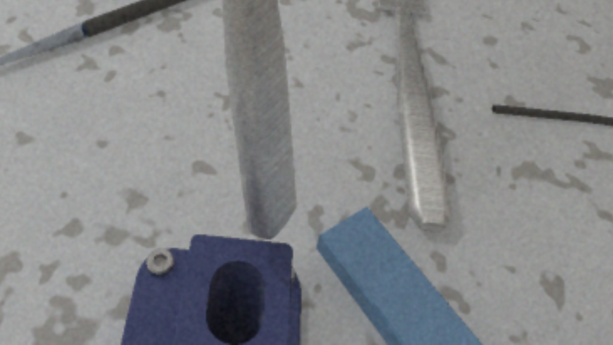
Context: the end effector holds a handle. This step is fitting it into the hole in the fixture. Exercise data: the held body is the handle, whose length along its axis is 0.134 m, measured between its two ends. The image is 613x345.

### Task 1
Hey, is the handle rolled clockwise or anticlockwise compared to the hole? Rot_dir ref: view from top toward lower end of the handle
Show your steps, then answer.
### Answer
Across its lower end, its midline runs from (262, 237) to (284, 212)
Matched to the hole, that would run from (272, 240) to (274, 209)
So it's rolled about 36° clockwise
Answer: clockwise
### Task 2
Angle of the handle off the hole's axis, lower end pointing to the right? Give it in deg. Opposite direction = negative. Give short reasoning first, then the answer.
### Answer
Lower end at (273, 224)
50 mm back along its center line: (254, 49)
If it were straight, that would be at (305, 56)
The difference has a component of 50.9 px to the left
At about 5.66 px/mm, that's 50.9 / 5.66 = 9.0 mm
Its top leans asin(9.0 / 50) = 10° that way, so its lower end points to the right
Answer: 10
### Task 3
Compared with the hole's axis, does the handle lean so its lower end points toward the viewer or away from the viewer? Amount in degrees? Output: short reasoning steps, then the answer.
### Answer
If it were straight, the handle would be seen about 34° from end-on
It's seen about 35° from end-on
Its top leans 35 - 34 = 1° away from the viewer, so its lower end points toward the viewer
Answer: 1° toward
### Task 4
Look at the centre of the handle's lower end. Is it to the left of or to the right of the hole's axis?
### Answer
right
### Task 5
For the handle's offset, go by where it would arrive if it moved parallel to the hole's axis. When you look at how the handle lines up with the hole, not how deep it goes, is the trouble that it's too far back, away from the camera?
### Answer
Yes
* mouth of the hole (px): (236, 300)
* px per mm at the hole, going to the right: 5.0
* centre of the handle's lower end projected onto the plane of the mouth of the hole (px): (271, 233)
